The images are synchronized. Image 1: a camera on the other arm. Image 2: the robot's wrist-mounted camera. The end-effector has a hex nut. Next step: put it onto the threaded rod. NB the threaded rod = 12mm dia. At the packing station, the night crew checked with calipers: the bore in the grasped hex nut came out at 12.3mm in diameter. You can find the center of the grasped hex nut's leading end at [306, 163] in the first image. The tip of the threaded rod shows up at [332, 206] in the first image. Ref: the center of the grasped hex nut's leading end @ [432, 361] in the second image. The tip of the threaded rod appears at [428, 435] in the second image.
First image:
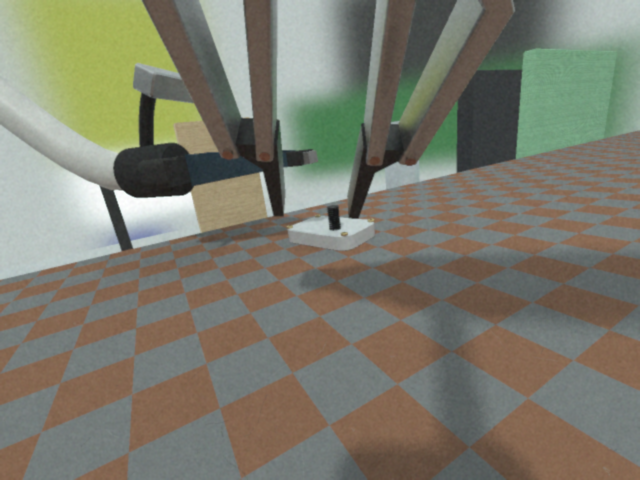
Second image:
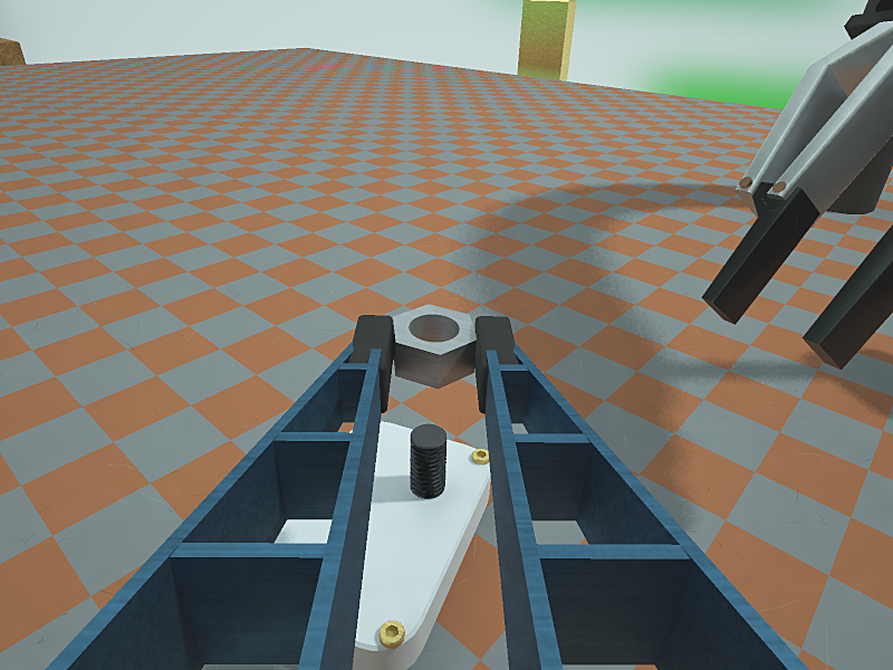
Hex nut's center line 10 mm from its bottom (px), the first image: [304, 152]
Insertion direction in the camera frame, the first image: [0.12, 0.94, 0.31]
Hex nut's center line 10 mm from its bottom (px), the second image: [434, 328]
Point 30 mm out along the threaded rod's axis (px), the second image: [429, 355]
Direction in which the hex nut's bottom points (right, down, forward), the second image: [-0.05, 0.84, 0.54]
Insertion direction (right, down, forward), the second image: [-0.02, 0.87, 0.50]
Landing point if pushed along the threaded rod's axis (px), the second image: [430, 482]
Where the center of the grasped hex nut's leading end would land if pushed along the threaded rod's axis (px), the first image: [312, 207]
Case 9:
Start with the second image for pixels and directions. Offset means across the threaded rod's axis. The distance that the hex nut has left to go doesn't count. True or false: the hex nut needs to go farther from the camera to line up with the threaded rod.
True
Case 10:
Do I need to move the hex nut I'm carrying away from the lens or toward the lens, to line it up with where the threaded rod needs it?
I need to move it away from the lens.
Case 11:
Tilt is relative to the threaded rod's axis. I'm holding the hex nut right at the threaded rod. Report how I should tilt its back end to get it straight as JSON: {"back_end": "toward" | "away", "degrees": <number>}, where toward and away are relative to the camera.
{"back_end": "away", "degrees": 3}
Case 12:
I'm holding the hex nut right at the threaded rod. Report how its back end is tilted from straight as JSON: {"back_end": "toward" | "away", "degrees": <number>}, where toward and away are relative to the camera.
{"back_end": "toward", "degrees": 3}
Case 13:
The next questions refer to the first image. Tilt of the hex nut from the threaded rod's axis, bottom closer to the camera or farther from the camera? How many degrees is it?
1° farther
